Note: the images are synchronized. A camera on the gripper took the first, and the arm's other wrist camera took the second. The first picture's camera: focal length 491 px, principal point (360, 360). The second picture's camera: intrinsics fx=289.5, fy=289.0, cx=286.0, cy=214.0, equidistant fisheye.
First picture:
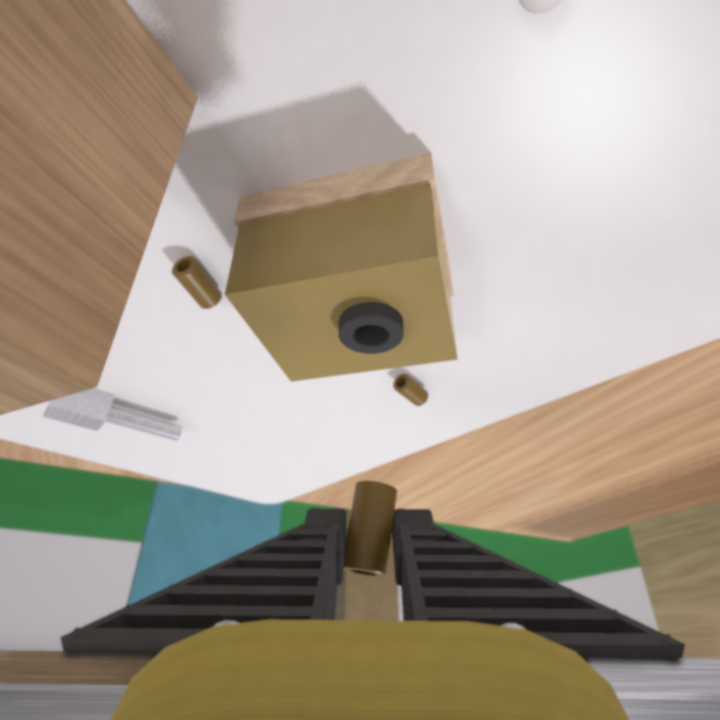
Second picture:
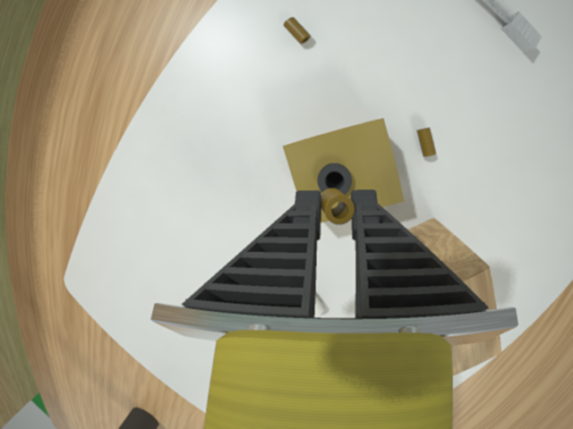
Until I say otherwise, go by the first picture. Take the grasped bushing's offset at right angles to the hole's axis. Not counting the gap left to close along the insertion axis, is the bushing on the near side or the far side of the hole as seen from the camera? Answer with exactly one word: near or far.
near
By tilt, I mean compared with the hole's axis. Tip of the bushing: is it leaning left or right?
Right.
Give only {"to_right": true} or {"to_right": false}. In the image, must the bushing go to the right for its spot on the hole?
{"to_right": false}
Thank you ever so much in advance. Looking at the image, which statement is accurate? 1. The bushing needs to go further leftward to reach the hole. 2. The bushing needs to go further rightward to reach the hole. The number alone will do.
1
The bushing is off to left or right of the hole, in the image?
Right
